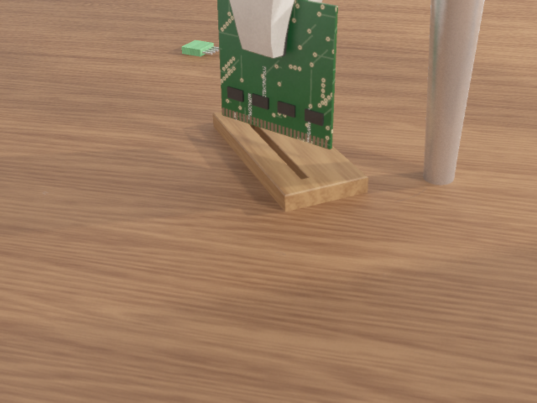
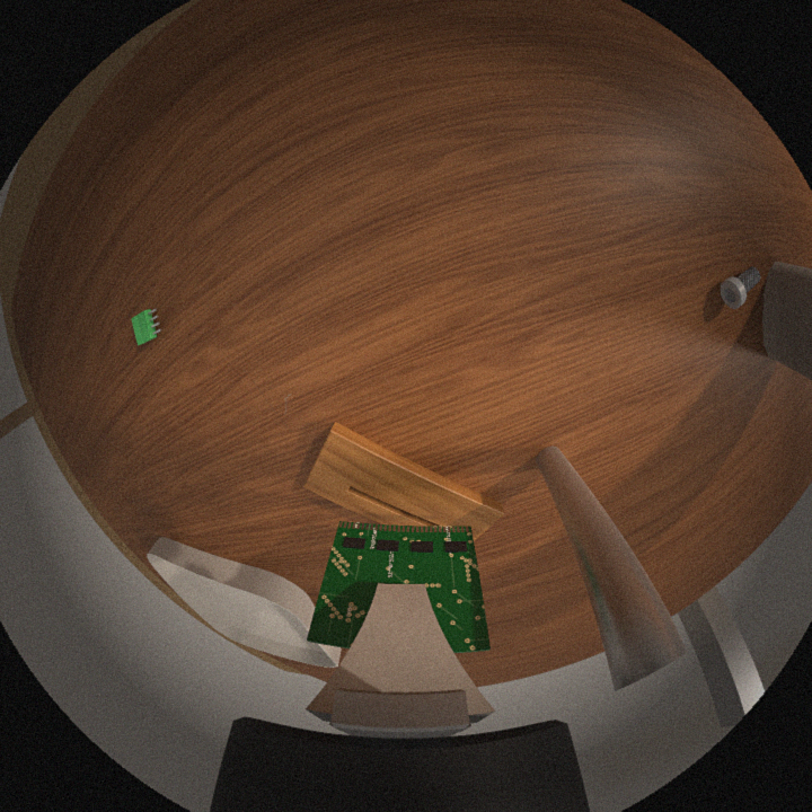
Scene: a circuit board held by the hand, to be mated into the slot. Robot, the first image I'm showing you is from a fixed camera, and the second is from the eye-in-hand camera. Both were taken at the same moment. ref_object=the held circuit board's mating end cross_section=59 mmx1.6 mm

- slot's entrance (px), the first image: (275, 147)
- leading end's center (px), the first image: (274, 131)
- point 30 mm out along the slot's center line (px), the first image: (274, 82)
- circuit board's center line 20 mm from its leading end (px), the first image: (274, 87)
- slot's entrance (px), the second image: (408, 515)
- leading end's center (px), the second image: (404, 526)
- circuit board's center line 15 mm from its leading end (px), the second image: (403, 552)
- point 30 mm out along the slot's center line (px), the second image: (405, 569)
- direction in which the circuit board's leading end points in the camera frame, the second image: [0.04, -0.40, 0.91]
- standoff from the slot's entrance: 7.4 mm
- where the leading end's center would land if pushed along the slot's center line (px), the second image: (405, 514)
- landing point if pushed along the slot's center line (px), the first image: (274, 146)
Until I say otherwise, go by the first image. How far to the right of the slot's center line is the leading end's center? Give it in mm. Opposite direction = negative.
-0.5
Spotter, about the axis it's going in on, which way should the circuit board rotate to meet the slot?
Clockwise
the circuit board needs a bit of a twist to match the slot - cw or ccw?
cw
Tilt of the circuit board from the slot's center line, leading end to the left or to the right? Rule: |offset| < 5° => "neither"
neither
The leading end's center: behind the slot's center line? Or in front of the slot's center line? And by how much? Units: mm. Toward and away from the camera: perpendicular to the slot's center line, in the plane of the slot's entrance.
1.3 mm behind
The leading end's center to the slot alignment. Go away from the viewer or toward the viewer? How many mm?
1.3 mm toward
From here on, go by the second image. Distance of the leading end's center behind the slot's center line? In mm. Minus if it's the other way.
-0.6
